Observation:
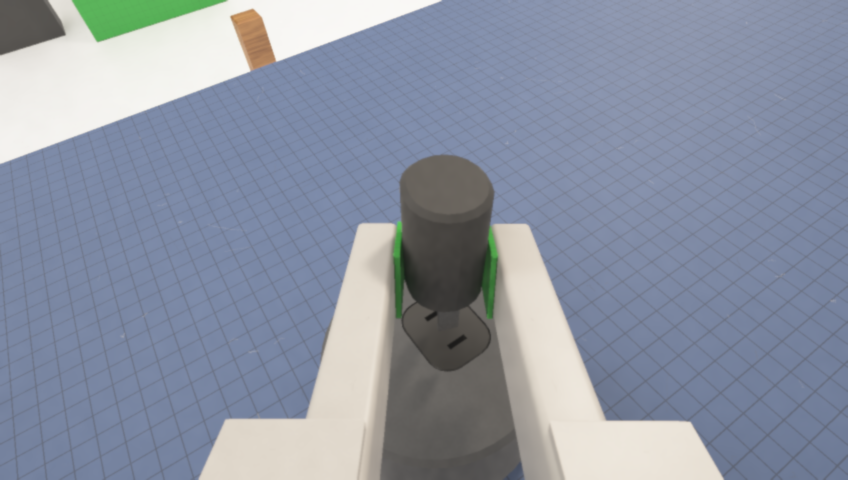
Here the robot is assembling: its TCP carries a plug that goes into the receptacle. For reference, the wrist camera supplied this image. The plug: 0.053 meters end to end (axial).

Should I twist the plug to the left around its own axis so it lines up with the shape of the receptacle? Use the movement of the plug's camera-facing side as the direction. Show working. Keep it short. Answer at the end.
Across its tip, its midline runs from [431, 313] to [450, 309]
Matched to the receptacle, that would run from [433, 316] to [449, 306]
So it's rolled about 18° to the left
Answer: No

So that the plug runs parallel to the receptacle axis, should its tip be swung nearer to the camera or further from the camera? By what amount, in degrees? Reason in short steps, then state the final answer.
Tip at [441, 311]
50 mm back along its center line: [446, 192]
If it were straight, that would be at [431, 199]
The difference has a component of 6.8 px further from the camera
At about 2.94 px/mm, that's 6.8 / 2.94 = 2.3 mm
Its back end leans asin(2.3 / 50) = 3° that way, so its tip points nearer to the camera
Answer: Further, 3 degrees

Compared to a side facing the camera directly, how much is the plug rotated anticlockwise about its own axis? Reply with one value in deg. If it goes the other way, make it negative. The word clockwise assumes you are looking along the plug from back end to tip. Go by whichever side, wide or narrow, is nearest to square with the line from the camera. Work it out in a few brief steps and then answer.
Across its tip, its midline runs from [431, 313] to [450, 309]
Square to the camera, that would run from [431, 311] to [451, 311]
So it's rolled about 20° anticlockwise
Answer: 20

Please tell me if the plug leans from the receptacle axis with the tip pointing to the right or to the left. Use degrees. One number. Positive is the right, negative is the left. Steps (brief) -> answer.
Tip at [441, 311]
50 mm back along its center line: [446, 192]
If it were straight, that would be at [431, 199]
The difference has a component of 15.2 px to the right
At about 4.17 px/mm, that's 15.2 / 4.17 = 3.6 mm
Its back end leans asin(3.6 / 50) = 4° that way, so its tip points to the left
Answer: -4

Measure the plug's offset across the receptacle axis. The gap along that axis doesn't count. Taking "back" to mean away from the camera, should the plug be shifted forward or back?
forward

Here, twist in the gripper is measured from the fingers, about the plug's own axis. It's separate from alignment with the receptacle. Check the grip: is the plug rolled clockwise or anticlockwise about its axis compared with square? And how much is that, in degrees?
Anticlockwise, 17 degrees
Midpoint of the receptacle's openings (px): [445, 327]
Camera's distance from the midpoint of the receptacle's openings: 16.3 cm
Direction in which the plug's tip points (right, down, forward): [0.00, 0.68, 0.73]
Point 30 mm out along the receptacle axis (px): [441, 273]
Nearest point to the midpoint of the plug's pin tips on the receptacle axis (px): [444, 314]
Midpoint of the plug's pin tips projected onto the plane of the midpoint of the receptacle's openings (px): [442, 324]
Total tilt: 5 degrees
